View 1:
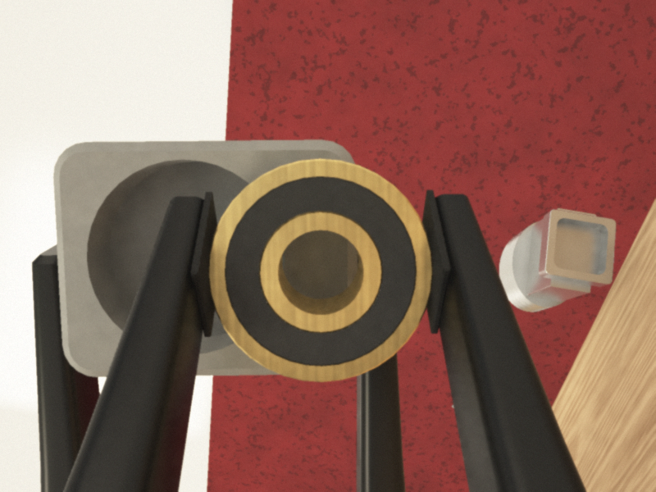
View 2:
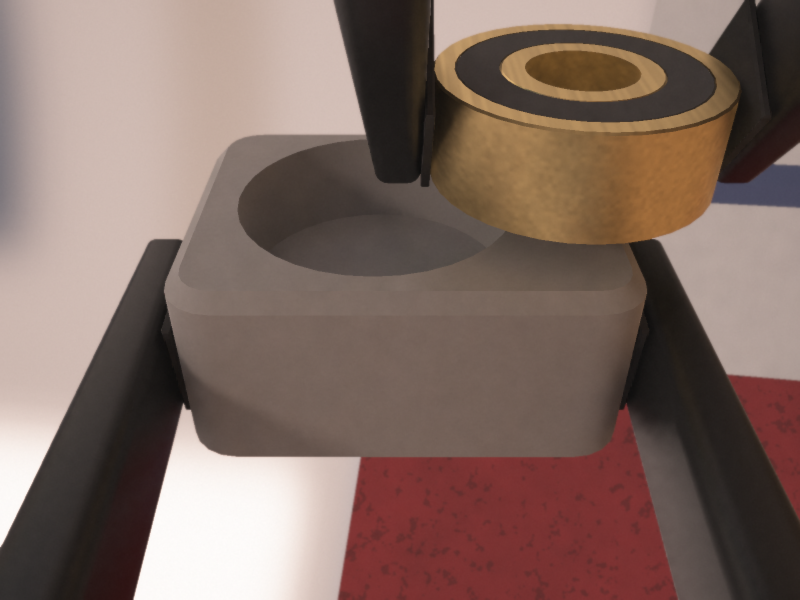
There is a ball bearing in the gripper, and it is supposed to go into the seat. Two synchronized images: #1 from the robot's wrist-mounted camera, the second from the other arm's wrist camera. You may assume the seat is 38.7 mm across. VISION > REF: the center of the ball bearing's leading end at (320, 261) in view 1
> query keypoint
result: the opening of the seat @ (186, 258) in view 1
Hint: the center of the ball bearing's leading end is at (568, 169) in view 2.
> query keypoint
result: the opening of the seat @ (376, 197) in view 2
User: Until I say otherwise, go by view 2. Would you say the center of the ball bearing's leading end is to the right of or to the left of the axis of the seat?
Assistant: Right
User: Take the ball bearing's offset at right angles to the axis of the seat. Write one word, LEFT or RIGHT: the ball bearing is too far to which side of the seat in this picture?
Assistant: RIGHT
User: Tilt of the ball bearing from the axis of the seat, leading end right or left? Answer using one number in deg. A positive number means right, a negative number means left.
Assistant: 0
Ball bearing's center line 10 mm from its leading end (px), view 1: (320, 269)
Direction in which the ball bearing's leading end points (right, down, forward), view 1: [-0.02, -0.11, 0.99]
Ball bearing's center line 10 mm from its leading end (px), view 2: (578, 100)
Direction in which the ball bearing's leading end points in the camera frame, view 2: [0.00, 0.80, 0.60]
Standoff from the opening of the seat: 5 mm
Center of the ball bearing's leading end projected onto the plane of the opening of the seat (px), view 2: (563, 198)
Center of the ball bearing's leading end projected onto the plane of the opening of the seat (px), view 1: (320, 258)
